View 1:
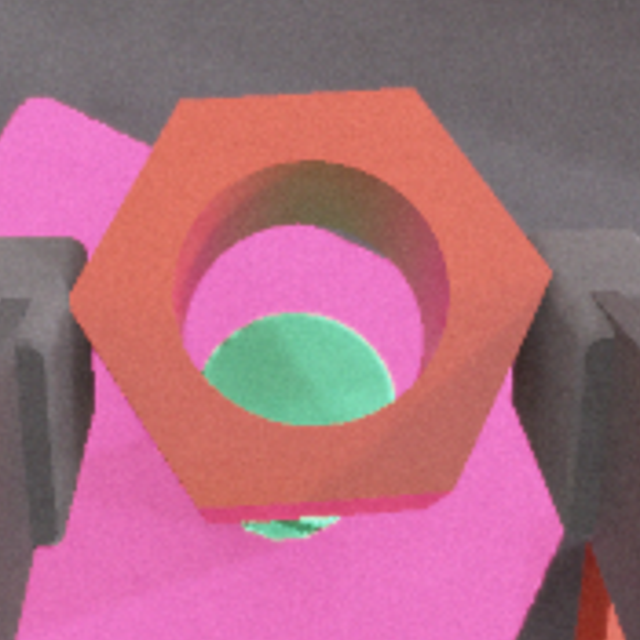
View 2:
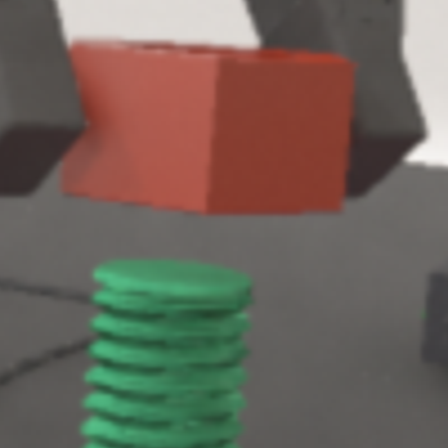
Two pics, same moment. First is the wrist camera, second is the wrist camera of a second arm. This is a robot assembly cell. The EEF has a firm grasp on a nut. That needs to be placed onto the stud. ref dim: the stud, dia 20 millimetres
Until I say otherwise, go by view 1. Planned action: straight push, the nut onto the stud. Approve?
Not yet. Shift the nut 1 mm left and 5 mm toward the bottom of the picture. Then guide it straight on.
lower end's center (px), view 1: [304, 337]
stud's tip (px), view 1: [295, 409]
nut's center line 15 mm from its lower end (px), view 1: [310, 296]
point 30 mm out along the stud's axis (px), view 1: [306, 344]
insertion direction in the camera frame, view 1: [-0.01, 0.42, 0.91]
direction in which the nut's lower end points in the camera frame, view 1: [-0.01, 0.42, 0.91]
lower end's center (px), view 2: [196, 194]
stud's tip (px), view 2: [174, 272]
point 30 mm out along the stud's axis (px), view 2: [193, 23]
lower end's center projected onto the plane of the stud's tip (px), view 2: [190, 279]
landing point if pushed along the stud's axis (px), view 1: [300, 359]
